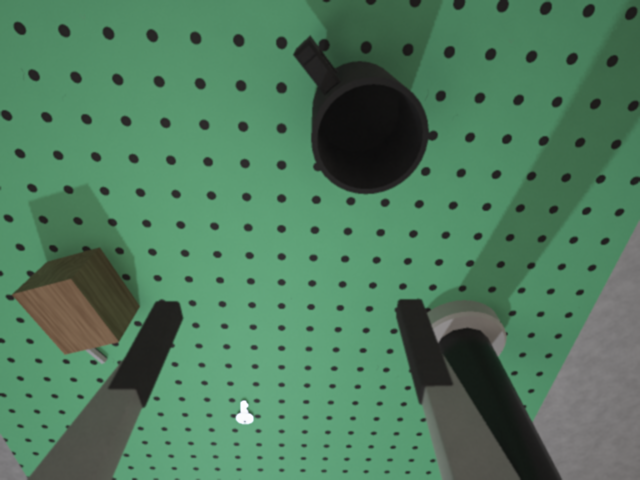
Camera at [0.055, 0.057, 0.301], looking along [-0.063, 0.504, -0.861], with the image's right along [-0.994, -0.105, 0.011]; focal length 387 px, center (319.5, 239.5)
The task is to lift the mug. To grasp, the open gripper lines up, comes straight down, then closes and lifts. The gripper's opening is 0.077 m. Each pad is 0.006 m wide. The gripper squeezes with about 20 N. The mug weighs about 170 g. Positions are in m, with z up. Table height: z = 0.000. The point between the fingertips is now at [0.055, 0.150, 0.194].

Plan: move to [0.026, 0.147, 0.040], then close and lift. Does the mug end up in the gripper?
No.

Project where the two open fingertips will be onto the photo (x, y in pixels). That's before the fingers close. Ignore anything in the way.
[289, 164] and [398, 163]

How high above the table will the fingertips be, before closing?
0.040 m

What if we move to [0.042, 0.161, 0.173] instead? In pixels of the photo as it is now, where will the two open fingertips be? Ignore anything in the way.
[229, 300] and [412, 299]

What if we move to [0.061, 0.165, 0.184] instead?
[178, 321] and [371, 320]

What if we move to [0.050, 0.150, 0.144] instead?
[224, 241] and [387, 239]

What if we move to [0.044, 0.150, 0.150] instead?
[235, 248] and [403, 246]
